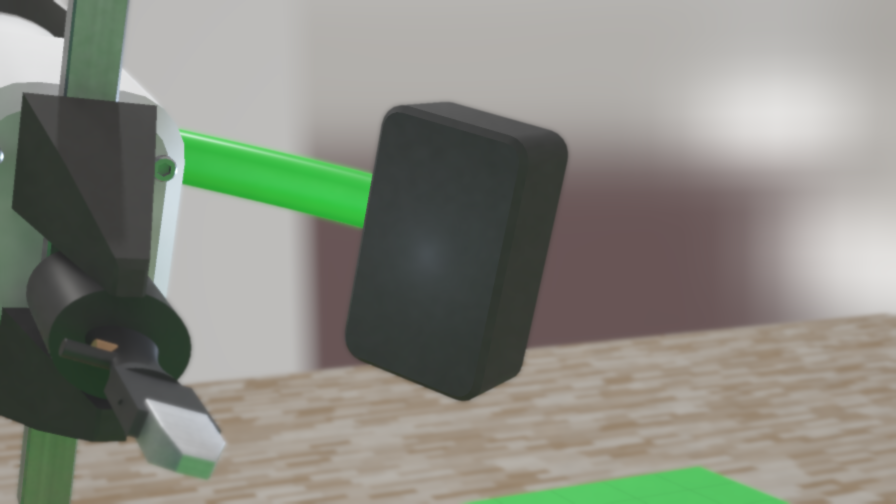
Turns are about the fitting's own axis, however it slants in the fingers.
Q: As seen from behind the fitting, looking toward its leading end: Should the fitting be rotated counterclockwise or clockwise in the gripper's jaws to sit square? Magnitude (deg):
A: clockwise, 16°
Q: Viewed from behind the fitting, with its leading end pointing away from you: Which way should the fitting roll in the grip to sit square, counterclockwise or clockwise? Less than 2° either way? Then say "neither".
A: clockwise
